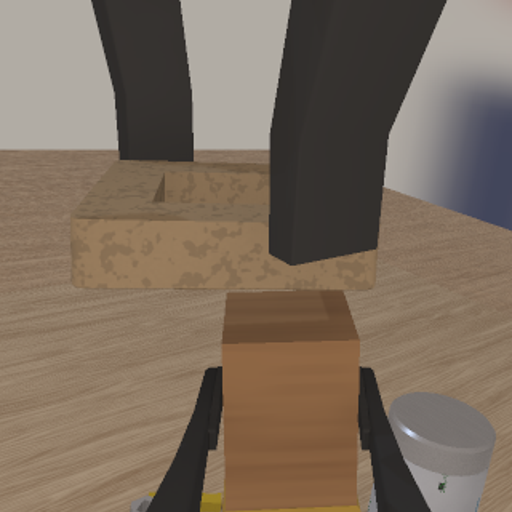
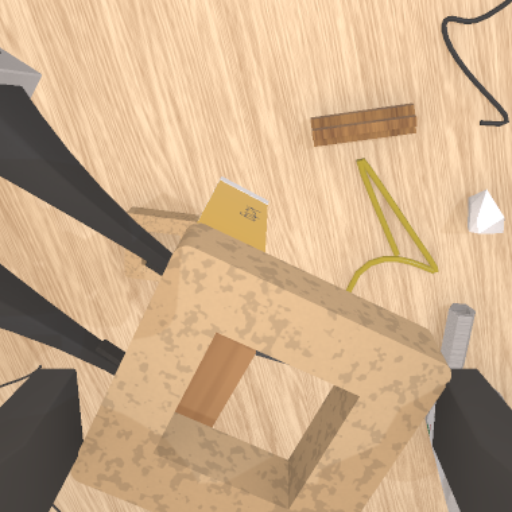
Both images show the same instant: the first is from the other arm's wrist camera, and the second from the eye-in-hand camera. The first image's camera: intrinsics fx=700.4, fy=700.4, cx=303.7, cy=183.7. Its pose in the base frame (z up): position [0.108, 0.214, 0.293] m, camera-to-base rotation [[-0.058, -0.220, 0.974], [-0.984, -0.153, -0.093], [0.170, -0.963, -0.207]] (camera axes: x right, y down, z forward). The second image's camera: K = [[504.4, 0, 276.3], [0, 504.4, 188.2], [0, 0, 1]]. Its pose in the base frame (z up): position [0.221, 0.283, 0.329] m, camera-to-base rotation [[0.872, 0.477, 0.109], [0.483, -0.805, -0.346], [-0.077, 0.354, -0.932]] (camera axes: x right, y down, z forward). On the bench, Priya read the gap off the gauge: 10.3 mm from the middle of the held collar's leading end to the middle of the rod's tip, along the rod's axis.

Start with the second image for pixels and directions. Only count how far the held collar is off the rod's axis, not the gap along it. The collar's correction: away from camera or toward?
Away from the camera.

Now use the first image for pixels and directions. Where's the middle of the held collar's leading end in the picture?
(227, 244)

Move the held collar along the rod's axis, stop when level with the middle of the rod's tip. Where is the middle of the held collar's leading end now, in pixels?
(228, 290)

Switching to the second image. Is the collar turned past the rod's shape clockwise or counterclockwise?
counterclockwise

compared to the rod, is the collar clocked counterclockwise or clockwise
counterclockwise

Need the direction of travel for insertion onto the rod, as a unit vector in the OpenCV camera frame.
[0.00, -0.21, 0.98]

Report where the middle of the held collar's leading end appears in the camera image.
(257, 383)

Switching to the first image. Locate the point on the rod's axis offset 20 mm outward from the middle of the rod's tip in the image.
(287, 214)

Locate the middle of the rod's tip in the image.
(287, 314)

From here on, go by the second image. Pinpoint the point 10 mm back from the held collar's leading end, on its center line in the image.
(254, 417)

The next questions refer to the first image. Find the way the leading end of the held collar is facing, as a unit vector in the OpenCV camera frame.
[-0.05, 0.98, 0.21]

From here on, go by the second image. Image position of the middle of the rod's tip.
(182, 373)

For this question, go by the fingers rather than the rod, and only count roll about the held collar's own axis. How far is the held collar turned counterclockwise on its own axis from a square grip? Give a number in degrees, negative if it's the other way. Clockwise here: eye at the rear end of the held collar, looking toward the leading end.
-26

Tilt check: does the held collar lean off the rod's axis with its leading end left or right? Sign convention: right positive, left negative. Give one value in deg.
1

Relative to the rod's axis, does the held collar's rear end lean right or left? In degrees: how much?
left, 1°

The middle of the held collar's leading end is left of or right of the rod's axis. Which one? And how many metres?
right, 0.0162 m

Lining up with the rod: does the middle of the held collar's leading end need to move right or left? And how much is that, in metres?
left, 0.0162 m

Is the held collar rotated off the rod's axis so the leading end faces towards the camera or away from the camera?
towards

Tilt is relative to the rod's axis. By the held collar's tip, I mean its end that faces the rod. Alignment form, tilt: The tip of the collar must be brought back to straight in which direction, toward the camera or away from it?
The tip must be brought back 3° away from the camera.

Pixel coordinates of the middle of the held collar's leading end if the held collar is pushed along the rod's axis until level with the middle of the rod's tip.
(259, 356)

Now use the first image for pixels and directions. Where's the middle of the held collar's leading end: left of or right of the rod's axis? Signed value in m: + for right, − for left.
-0.0119

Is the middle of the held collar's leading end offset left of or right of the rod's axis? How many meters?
left, 0.0119 m
